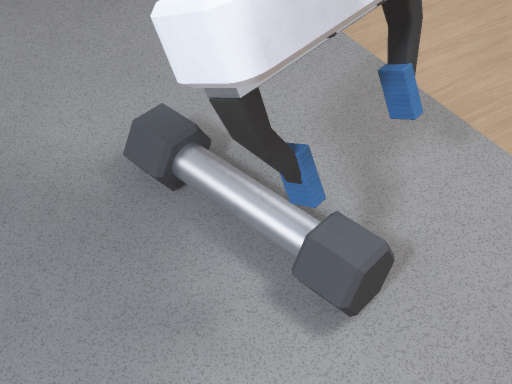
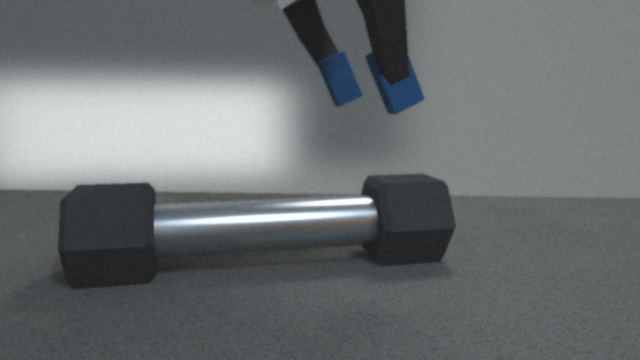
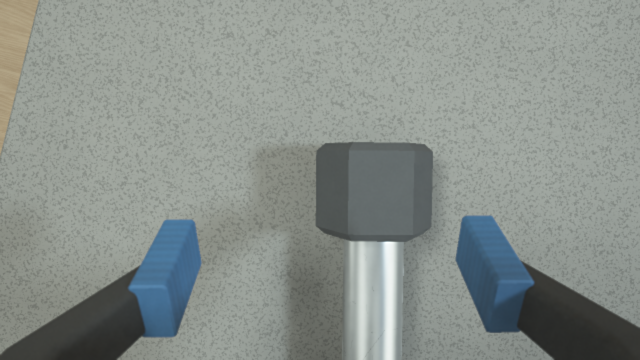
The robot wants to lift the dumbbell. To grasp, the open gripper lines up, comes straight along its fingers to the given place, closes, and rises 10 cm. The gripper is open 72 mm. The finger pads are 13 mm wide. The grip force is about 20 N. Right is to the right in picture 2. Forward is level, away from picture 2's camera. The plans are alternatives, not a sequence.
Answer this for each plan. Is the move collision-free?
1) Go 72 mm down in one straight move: No
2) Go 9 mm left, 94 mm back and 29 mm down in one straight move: Yes
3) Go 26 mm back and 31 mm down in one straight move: Yes
